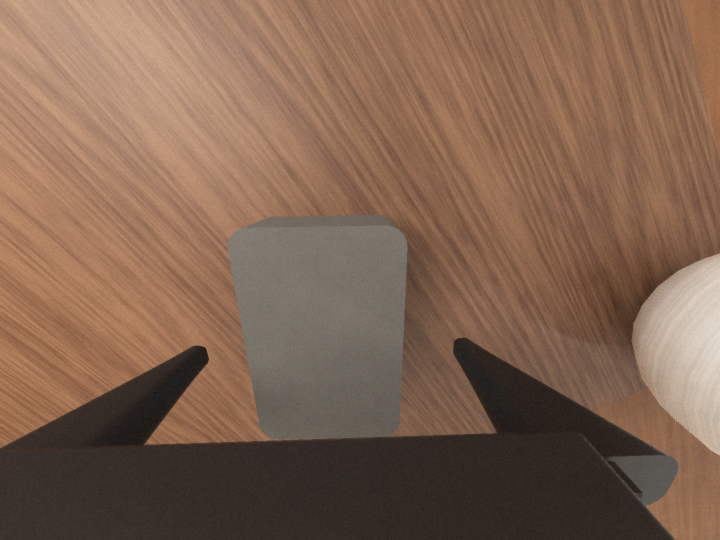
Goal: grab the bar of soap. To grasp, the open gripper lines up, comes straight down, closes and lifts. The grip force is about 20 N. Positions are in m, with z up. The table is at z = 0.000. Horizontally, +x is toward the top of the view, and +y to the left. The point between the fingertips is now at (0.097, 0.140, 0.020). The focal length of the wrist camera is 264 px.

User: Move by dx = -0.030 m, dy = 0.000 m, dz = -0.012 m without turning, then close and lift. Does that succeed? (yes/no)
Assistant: yes

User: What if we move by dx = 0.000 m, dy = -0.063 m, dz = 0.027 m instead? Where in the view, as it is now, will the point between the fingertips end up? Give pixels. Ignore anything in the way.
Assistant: (572, 413)
